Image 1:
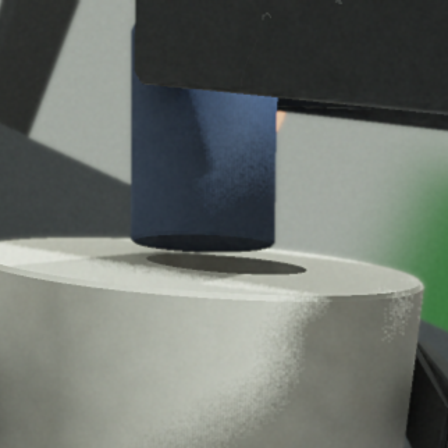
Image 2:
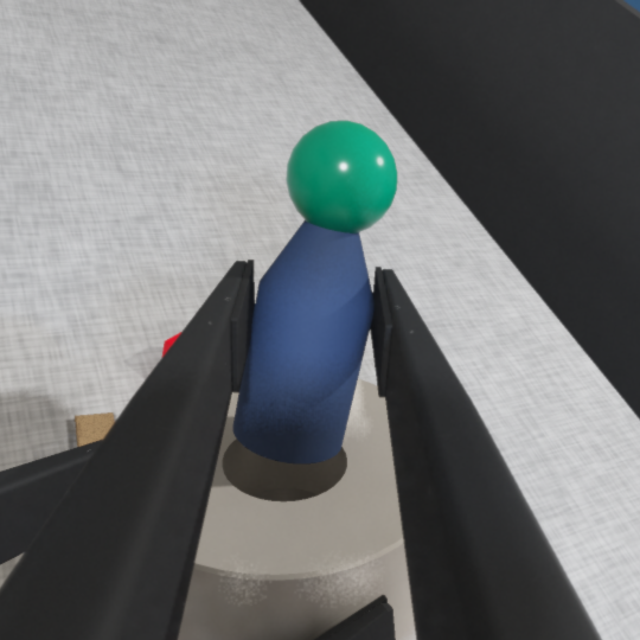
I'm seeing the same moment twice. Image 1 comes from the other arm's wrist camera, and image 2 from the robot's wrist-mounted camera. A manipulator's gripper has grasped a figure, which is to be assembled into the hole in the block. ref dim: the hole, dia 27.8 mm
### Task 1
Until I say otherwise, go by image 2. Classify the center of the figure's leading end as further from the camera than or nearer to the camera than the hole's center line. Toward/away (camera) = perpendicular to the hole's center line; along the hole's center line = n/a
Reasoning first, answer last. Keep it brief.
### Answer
Image 2: leading end at [287, 436], hole at [285, 459]
Image 1: leading end at [203, 244], hole at [227, 263]
Let g be the gap along the axis, d the offset away from image 2's camera, and s the offset to the right in image 2
s ≈ 0.3 mm
In image 2 it looks 5.3 mm out along the axis: 0.79 g + 0.62 d = 5.3
In image 1 it looks -4.4 mm across the axis (right is positive): -0.89 d + 0.46 s = -4.4
Solving: g = 2.7 mm, d = 5.1 mm
Answer: Further

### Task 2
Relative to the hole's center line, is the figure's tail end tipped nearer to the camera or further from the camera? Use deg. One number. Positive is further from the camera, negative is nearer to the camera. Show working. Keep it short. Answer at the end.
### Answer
If it were straight, the figure would be seen about 54° from end-on
It's seen about 63° from end-on
Its tail end leans 63 - 54 = 9° further from the camera, so its leading end points nearer to the camera
Answer: 9

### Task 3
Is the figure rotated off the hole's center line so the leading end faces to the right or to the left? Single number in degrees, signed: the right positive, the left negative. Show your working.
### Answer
Leading end at [287, 436]
50 mm back along its center line: [332, 223]
If it were straight, that would be at [293, 227]
The difference has a component of 40.4 px to the right
At about 5.0 px/mm, that's 40.4 / 5.0 = 8.1 mm
Its tail end leans asin(8.1 / 50) = 9° that way, so its leading end points to the left
Answer: -9
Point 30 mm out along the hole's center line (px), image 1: [238, 78]
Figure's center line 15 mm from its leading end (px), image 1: [204, 157]
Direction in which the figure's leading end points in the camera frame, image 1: [-0.02, 1.00, 0.07]
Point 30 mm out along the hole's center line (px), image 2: [288, 342]
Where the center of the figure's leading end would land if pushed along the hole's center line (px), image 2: [287, 446]
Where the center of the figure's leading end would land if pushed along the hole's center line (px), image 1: [202, 260]
